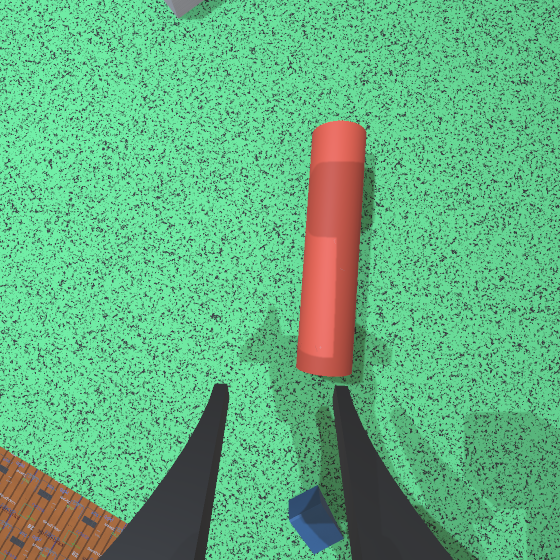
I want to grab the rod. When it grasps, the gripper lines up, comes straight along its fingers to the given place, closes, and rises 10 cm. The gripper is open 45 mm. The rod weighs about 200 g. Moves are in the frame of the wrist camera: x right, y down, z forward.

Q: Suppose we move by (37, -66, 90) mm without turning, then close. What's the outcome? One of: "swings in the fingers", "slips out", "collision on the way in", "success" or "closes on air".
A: success

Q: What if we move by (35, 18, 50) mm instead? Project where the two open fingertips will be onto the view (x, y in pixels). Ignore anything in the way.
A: (301, 390) and (377, 391)

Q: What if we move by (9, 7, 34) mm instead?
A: (256, 379) and (340, 381)
